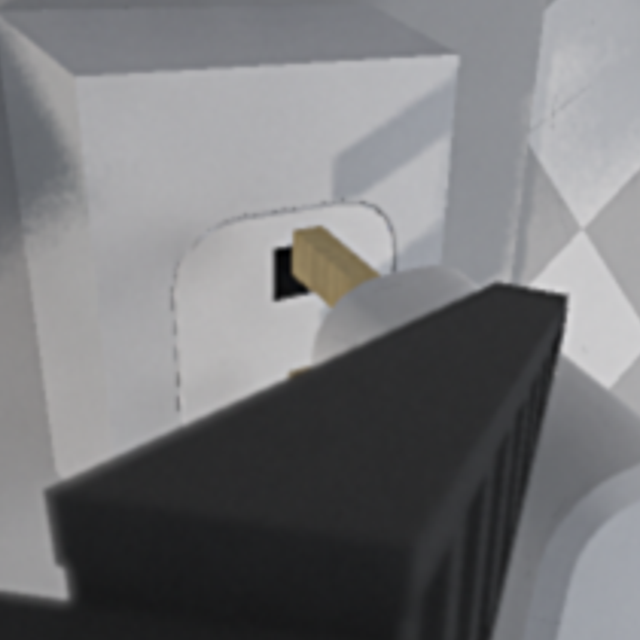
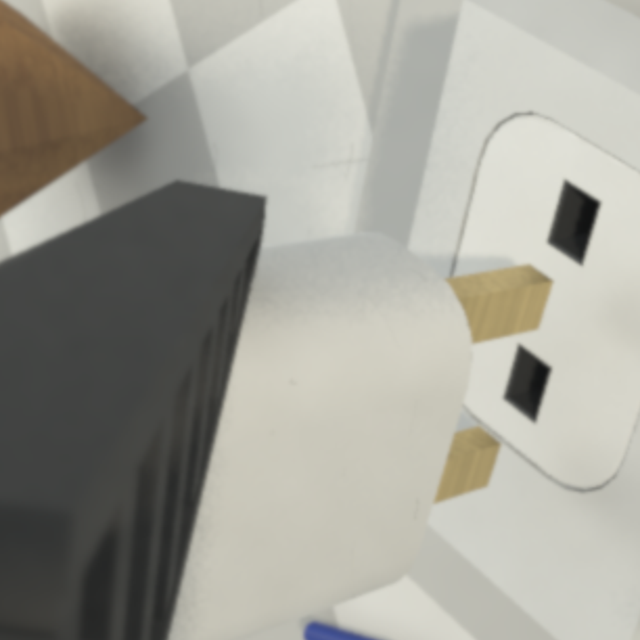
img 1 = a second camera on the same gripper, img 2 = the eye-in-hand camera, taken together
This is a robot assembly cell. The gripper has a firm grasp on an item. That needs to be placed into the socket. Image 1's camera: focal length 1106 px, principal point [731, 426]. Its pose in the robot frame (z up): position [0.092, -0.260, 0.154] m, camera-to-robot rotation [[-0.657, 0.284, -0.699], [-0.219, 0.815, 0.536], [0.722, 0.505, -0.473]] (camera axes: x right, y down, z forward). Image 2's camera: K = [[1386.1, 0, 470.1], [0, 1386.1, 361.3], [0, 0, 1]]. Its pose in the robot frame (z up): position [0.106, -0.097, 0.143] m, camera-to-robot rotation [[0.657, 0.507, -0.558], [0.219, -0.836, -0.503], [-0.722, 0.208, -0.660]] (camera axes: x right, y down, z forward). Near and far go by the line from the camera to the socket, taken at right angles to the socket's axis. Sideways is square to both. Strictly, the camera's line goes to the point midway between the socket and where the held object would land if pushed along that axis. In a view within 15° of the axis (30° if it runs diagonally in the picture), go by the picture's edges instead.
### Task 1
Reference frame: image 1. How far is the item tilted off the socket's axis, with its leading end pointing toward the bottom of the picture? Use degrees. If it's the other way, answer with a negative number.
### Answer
-2
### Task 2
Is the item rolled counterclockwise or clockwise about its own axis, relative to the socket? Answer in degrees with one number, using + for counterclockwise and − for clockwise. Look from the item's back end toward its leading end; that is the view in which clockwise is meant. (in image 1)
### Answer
0
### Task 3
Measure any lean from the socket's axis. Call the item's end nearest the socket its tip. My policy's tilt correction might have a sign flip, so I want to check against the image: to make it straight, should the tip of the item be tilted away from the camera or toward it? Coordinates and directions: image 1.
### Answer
The tip should be tilted away from the camera.
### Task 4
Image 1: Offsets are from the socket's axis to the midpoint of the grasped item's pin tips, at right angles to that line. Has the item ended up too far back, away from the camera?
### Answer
No
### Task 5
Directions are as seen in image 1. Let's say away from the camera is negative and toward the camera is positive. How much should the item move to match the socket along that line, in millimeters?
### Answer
-7.0 mm
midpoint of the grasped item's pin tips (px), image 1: [301, 318]
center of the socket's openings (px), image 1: [292, 339]
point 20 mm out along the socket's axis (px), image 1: [371, 409]
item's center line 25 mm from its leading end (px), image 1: [408, 417]
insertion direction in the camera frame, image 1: [-0.72, -0.50, 0.47]
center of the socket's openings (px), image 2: [549, 305]
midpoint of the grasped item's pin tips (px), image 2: [510, 378]
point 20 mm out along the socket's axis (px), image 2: [422, 339]
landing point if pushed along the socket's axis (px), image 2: [546, 367]
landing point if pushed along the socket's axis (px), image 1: [278, 298]
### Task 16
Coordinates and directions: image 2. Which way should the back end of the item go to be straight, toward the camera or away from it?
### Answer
Away from the camera, by 2°.
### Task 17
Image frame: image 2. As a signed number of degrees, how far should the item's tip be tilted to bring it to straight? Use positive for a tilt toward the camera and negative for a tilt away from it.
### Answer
+2°
